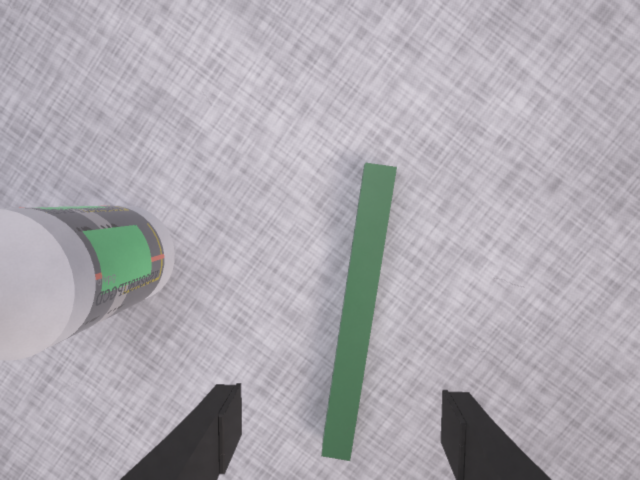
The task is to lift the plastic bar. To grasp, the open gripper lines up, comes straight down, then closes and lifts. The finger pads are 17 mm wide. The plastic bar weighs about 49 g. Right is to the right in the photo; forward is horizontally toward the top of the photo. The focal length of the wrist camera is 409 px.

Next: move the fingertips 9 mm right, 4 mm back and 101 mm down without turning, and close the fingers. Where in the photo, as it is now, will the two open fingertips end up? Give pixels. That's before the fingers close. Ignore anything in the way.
[302, 324] and [413, 326]

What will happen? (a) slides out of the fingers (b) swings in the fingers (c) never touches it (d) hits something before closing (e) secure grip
c

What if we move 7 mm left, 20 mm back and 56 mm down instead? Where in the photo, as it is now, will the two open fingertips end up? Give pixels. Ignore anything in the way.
[257, 388] and [393, 392]

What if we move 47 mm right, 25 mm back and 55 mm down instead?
[376, 402] and [517, 407]
